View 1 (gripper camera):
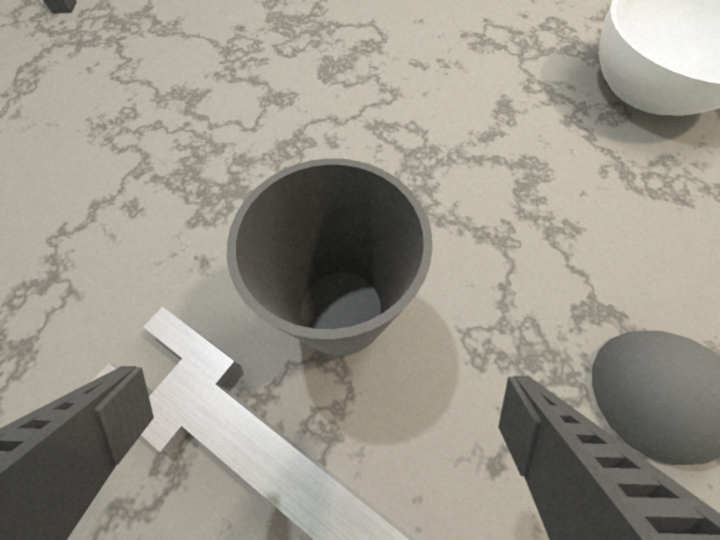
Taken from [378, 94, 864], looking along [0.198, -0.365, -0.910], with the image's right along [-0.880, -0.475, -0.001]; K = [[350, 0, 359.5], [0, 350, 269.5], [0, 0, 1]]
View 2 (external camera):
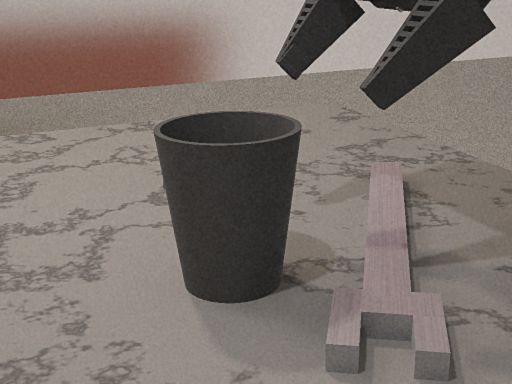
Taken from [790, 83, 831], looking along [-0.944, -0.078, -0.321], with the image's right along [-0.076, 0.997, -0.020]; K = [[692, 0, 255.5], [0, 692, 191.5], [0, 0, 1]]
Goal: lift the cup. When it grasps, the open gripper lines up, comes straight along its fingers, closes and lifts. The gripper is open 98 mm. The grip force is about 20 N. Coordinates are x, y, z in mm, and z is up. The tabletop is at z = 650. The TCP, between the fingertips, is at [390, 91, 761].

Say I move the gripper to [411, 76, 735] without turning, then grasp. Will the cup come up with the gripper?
No
